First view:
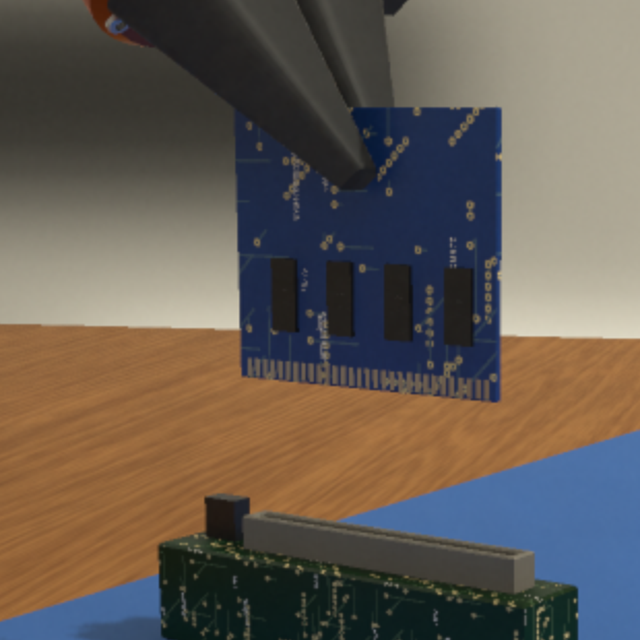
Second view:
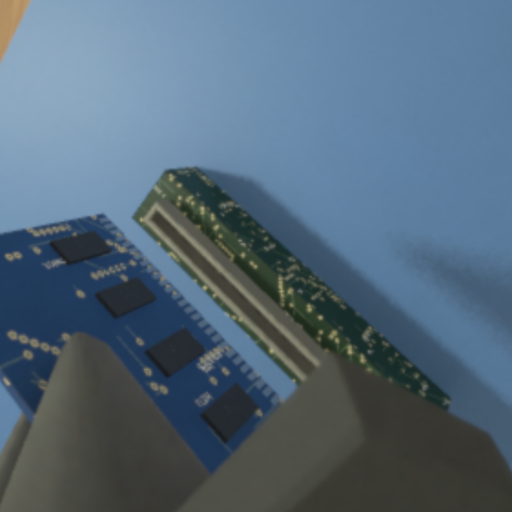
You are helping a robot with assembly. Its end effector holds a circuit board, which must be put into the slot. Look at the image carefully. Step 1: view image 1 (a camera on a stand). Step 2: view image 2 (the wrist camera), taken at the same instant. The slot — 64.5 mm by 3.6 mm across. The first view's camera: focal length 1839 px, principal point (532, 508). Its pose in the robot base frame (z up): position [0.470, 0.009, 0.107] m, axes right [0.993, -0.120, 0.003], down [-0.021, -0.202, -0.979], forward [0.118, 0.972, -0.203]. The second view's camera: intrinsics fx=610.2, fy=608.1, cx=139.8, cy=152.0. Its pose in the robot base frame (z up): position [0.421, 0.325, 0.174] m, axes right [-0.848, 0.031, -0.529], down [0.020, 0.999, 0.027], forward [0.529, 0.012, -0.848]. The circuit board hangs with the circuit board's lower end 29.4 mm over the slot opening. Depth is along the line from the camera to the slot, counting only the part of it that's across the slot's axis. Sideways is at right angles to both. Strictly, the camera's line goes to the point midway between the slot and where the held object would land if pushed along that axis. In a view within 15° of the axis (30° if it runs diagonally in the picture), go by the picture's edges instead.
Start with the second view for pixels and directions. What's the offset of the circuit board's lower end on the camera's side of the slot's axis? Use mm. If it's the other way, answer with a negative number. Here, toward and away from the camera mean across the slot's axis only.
4.7
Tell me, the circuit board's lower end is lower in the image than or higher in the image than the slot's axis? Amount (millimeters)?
higher, 1.7 mm
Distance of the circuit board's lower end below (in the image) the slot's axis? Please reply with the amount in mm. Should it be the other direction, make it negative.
-1.7
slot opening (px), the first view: (382, 532)
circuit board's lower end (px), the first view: (365, 388)
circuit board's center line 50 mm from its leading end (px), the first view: (361, 124)
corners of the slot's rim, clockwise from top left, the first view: (254, 515), (265, 512), (522, 551), (511, 555)
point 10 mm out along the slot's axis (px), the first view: (381, 483)
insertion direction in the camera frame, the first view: [0.00, 0.98, 0.20]
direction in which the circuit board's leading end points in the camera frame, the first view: [-0.01, 0.98, 0.20]
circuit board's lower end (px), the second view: (196, 313)
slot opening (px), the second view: (237, 299)
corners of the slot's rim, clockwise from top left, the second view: (156, 210), (341, 393), (332, 402), (149, 219)
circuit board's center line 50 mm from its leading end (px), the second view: (39, 401)
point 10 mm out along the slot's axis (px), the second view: (221, 308)
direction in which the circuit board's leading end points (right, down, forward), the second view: [0.53, -0.03, 0.85]
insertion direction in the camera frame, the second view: [0.53, -0.03, 0.85]
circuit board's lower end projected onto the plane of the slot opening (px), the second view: (248, 284)
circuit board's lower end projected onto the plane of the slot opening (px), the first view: (367, 537)
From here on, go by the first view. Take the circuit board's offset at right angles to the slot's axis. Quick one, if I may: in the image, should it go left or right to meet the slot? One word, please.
right
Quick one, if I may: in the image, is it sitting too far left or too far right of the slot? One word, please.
left
